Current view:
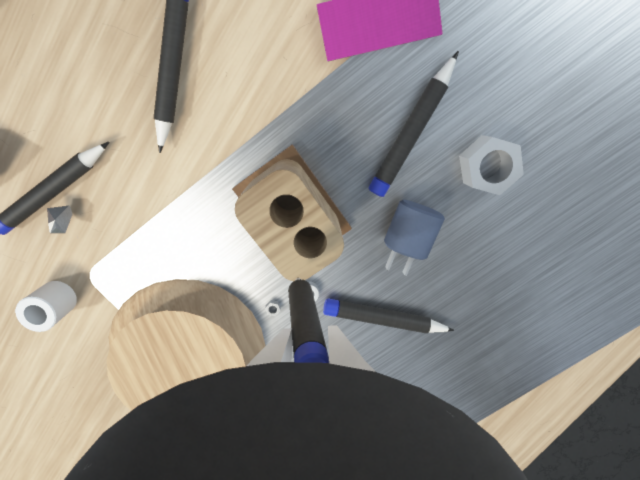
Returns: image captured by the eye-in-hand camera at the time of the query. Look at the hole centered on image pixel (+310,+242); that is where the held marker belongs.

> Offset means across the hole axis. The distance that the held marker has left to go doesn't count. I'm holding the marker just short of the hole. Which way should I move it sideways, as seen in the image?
Right.

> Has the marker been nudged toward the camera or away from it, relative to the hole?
Away from it

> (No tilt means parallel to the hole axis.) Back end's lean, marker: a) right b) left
a

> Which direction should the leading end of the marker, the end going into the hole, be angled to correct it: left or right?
right

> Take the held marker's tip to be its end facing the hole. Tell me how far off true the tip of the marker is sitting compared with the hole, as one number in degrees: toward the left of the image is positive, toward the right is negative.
4°

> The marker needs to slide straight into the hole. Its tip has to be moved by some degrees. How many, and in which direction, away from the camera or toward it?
6 degrees, toward the camera.

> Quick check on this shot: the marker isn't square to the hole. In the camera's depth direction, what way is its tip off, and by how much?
Away from the camera, 6°

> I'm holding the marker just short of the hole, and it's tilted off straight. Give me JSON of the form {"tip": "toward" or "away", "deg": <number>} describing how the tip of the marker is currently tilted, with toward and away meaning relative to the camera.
{"tip": "away", "deg": 6}
